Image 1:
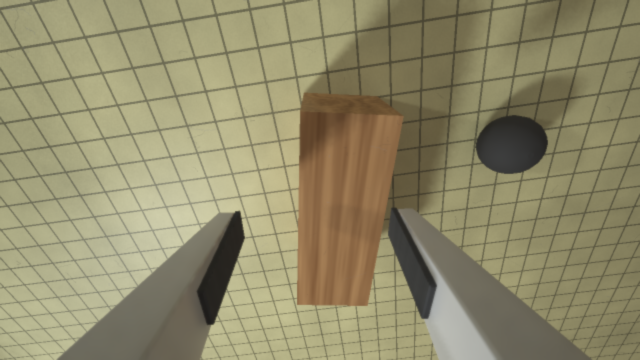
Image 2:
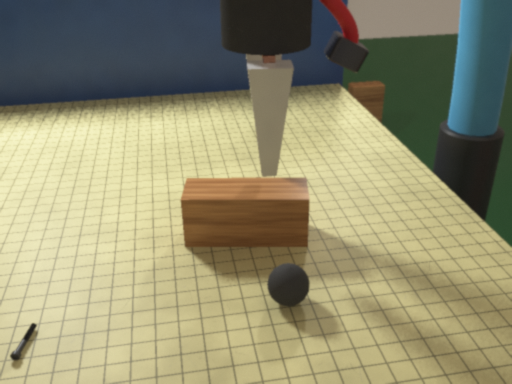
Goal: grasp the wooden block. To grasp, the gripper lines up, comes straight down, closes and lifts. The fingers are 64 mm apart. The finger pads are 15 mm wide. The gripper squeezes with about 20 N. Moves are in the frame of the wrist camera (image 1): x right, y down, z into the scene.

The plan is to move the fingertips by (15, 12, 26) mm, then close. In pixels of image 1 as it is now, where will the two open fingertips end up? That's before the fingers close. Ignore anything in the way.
(285, 238) and (404, 235)

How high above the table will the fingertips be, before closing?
65 mm

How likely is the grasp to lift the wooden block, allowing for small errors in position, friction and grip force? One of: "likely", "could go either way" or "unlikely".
unlikely

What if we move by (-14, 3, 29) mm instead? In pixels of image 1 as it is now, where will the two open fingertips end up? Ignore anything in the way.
(232, 221) and (350, 218)

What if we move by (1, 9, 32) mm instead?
(261, 231) and (376, 228)

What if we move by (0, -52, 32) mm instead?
(259, 122) and (374, 120)

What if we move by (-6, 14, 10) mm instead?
(236, 249) and (371, 246)
